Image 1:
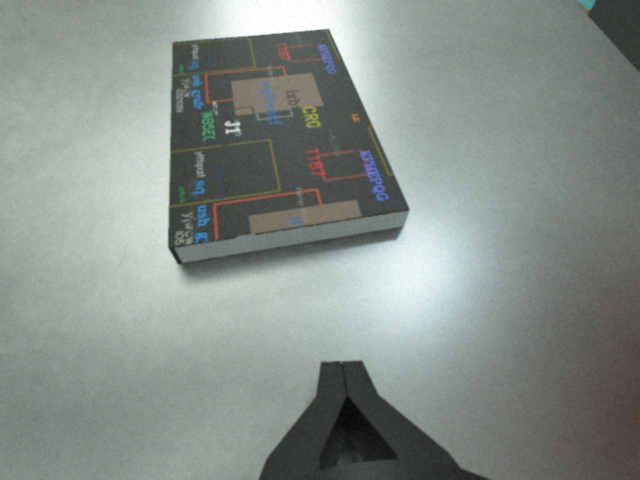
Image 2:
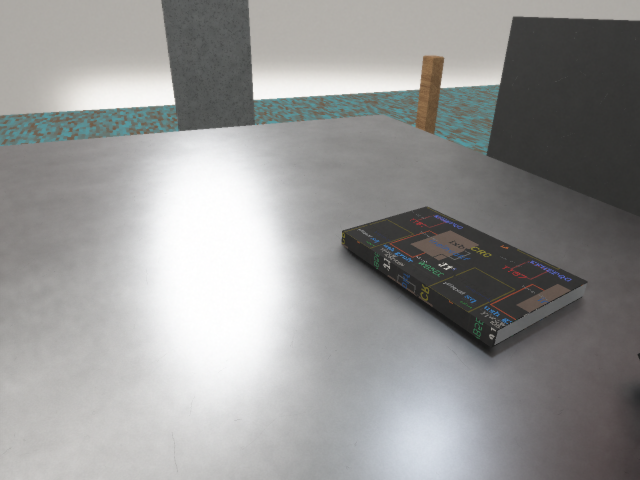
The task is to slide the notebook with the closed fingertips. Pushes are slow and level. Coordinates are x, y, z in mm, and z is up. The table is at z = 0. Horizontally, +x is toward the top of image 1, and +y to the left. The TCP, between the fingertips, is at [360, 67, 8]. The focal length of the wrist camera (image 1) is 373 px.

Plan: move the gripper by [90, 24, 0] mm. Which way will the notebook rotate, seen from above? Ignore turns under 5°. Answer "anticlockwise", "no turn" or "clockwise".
no turn

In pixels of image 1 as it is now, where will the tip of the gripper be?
[282, 173]

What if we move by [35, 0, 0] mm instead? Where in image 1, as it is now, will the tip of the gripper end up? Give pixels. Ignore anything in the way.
[338, 282]

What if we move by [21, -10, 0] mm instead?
[367, 317]

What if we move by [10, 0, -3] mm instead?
[339, 349]

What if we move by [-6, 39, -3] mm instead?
[218, 400]
